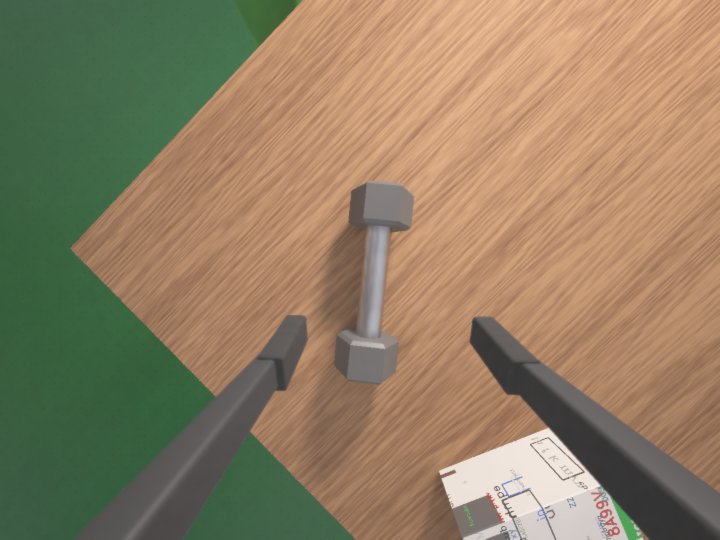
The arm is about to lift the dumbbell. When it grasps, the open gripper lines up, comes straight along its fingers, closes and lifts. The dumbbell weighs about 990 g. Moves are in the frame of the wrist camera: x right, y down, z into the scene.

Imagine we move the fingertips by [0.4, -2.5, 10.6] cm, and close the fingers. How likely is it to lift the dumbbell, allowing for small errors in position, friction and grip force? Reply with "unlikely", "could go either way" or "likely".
could go either way

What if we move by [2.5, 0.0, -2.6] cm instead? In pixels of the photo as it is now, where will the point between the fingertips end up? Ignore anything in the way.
[460, 345]
